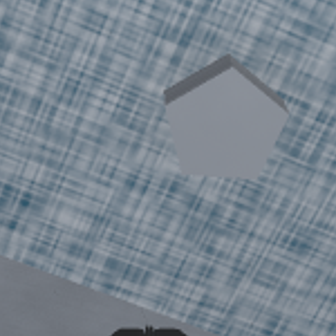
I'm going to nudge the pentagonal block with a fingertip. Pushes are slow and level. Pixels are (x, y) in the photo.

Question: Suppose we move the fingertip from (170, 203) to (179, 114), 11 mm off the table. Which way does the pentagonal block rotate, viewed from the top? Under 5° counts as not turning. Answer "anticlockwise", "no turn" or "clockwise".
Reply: clockwise
